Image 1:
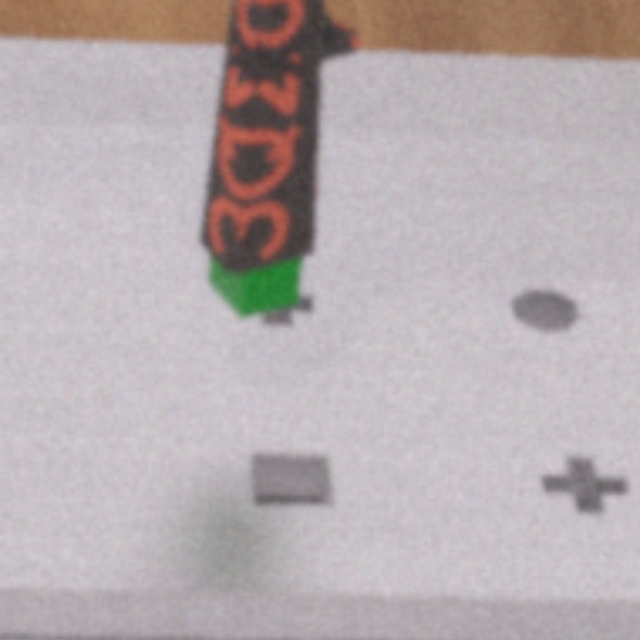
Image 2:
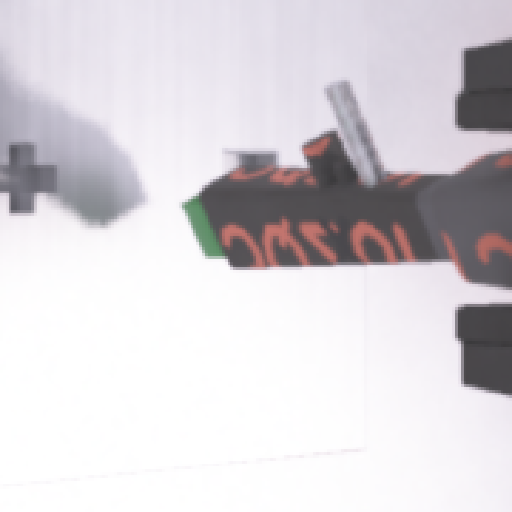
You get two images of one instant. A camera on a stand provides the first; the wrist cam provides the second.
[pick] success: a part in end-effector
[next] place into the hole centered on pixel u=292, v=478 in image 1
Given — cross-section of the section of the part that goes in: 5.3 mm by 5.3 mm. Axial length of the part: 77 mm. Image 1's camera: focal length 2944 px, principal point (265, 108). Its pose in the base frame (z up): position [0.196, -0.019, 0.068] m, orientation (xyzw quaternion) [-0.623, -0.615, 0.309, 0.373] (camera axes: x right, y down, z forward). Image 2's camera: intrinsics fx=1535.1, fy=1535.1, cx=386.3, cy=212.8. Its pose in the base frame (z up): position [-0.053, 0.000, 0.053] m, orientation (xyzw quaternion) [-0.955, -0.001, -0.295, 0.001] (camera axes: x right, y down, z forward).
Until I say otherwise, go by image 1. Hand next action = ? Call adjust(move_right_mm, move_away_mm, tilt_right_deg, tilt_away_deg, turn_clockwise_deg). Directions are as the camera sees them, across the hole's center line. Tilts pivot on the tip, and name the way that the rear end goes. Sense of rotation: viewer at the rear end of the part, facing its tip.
adjust(4.4, -9.0, 0, 0, 27)
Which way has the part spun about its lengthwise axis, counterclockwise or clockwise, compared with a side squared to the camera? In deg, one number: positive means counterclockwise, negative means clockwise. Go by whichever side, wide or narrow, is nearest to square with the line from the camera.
33
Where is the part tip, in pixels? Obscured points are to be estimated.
(252, 294)
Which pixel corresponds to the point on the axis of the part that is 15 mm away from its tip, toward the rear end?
(266, 133)
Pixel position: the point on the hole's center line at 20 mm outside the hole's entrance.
(313, 267)
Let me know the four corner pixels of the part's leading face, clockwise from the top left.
(206, 284), (265, 268), (298, 304), (239, 321)
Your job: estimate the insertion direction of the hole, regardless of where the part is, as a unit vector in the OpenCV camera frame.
[-0.07, 0.84, 0.53]
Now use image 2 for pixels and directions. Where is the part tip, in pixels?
(215, 217)
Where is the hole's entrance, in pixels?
(251, 182)
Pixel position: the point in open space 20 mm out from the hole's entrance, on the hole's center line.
(366, 178)
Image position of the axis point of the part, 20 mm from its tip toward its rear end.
(338, 217)
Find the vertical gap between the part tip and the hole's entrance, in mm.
10.5
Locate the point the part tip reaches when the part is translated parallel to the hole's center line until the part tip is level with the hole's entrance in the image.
(161, 217)
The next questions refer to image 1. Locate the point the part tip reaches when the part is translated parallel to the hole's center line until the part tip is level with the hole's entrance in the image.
(243, 401)
